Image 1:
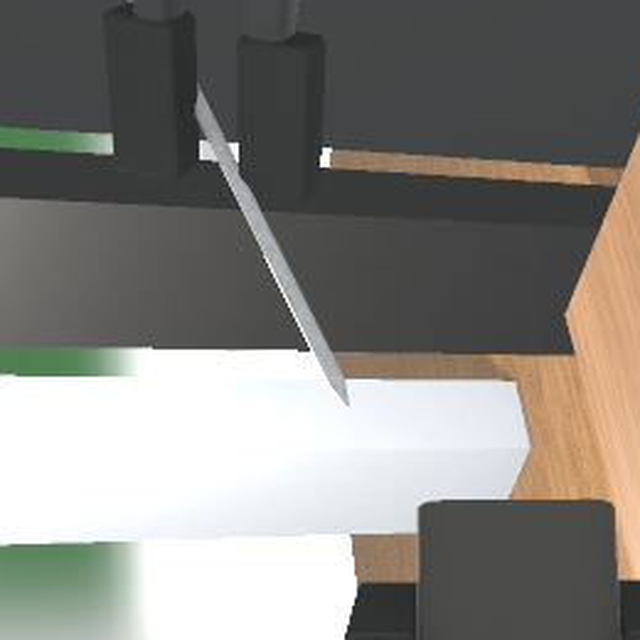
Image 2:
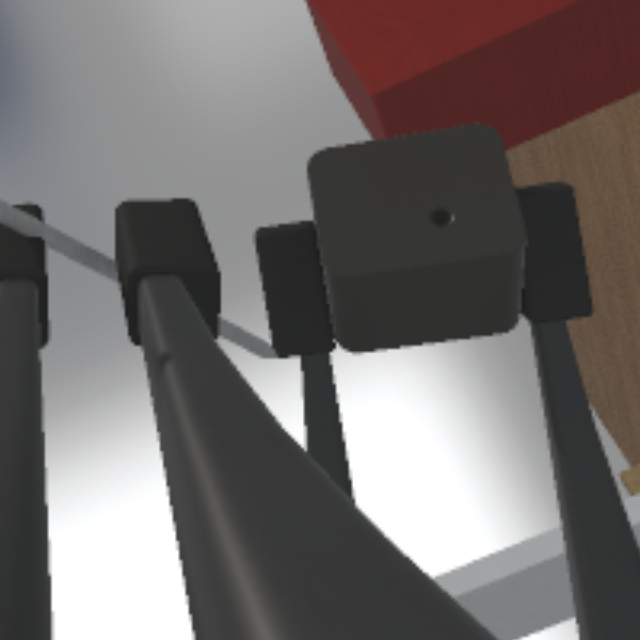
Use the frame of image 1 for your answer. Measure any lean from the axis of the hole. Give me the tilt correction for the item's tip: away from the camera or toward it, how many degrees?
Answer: Toward the camera, 3.2°
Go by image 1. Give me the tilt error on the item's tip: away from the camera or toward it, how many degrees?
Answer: Away from the camera, 3.2°
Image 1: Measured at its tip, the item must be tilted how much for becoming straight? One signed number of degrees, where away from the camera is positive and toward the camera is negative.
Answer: -3.2°
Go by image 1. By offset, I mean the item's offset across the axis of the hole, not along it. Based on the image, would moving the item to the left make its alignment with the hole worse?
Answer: Yes
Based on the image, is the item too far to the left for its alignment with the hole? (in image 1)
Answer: Yes
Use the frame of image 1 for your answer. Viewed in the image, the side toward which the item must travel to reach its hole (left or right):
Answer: Right
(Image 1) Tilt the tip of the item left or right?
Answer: Left
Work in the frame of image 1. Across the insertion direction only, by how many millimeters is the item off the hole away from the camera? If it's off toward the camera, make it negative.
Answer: -21 mm
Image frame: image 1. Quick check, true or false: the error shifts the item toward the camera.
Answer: True
